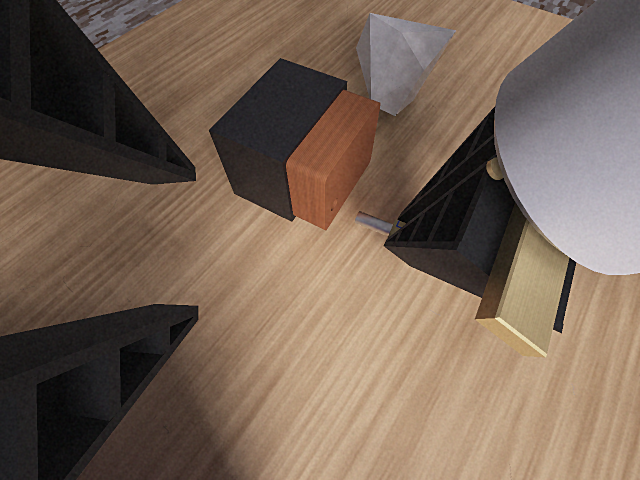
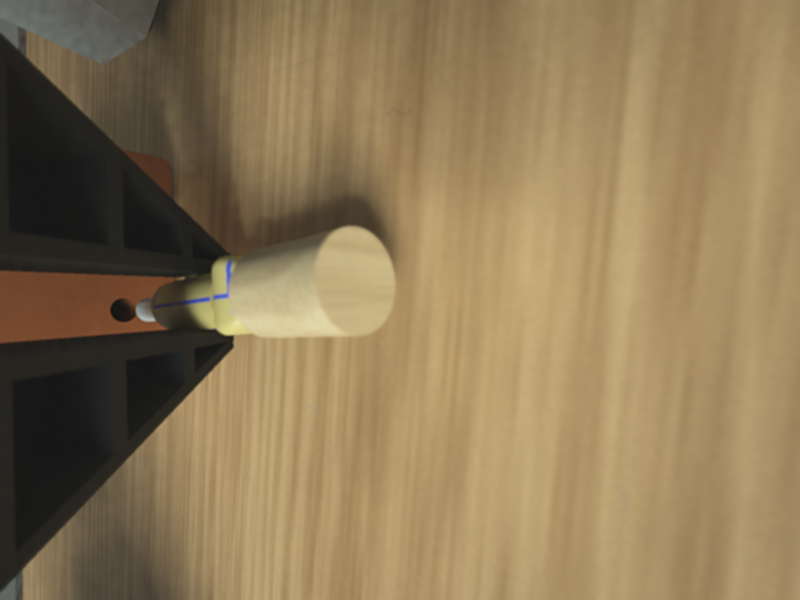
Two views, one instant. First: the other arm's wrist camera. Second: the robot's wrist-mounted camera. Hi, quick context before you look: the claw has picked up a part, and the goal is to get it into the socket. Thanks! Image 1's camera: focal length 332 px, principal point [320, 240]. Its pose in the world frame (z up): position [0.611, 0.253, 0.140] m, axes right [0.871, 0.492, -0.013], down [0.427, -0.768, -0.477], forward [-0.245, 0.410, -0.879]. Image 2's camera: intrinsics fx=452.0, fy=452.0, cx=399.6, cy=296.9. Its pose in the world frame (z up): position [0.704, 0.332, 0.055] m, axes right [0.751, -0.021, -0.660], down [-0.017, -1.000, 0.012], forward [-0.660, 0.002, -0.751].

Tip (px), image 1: [357, 216]
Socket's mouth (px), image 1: [334, 204]
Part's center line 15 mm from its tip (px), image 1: [388, 229]
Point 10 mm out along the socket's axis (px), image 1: [353, 213]
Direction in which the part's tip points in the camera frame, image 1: [-0.90, -0.39, 0.22]
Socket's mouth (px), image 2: [124, 310]
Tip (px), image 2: [148, 309]
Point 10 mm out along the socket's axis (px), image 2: [138, 310]
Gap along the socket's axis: 12 mm
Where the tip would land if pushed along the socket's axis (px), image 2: [131, 309]
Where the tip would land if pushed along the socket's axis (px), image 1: [334, 206]

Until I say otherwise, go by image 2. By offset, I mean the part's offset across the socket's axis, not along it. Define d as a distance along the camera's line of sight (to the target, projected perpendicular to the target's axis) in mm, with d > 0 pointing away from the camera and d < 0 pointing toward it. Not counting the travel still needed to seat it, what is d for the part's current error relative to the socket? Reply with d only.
2

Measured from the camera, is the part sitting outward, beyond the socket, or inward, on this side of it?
Outward

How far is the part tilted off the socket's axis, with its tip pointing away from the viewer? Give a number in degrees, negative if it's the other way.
+0.1

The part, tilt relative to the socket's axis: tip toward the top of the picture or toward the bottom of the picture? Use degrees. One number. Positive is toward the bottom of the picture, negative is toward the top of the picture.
+3.1
